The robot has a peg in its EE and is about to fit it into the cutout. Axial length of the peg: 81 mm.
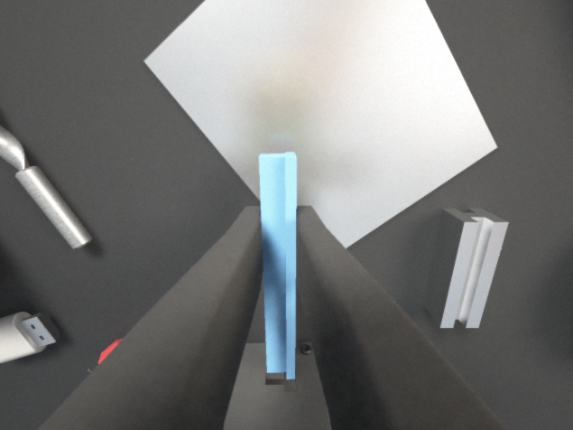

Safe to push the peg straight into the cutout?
Yes. It's lined up and straight, so guide it straight in.
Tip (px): (280, 368)
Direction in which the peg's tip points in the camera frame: [0.01, 0.93, 0.36]
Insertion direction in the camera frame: [0.01, 0.93, 0.36]
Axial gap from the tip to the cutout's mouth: 5 mm
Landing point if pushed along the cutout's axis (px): (281, 377)
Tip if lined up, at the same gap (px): (280, 368)
